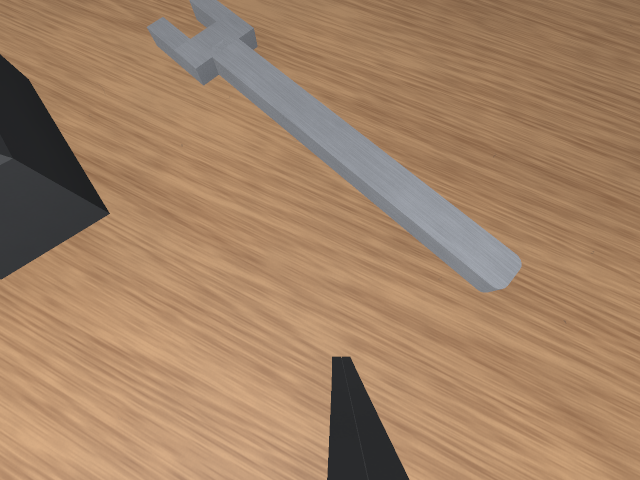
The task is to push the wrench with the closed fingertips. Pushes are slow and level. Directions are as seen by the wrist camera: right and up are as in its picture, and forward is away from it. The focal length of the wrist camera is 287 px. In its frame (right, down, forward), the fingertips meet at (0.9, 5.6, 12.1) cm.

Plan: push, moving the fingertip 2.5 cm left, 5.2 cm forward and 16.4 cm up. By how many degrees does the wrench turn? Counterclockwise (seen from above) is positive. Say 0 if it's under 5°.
0

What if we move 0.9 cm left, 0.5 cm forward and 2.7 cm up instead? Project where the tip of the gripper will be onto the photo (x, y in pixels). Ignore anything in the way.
(318, 306)

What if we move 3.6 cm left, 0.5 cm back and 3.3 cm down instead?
(252, 460)

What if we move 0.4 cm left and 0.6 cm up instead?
(331, 358)
